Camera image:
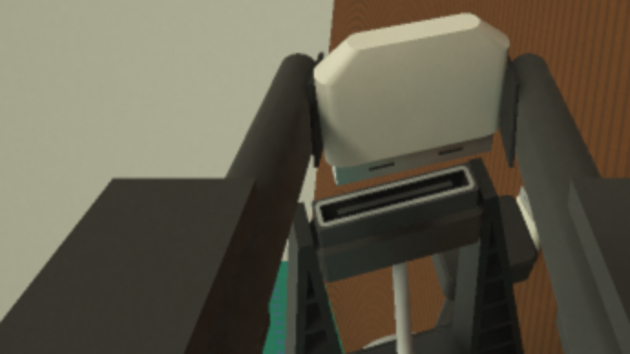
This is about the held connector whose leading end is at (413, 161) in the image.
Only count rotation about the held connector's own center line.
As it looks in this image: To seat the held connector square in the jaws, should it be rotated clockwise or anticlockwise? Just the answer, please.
clockwise

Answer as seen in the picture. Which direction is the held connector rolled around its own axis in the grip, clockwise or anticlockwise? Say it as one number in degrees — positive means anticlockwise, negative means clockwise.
16.7

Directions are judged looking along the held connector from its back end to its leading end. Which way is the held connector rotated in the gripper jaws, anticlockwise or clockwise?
anticlockwise

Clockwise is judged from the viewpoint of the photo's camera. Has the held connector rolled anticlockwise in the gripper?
yes
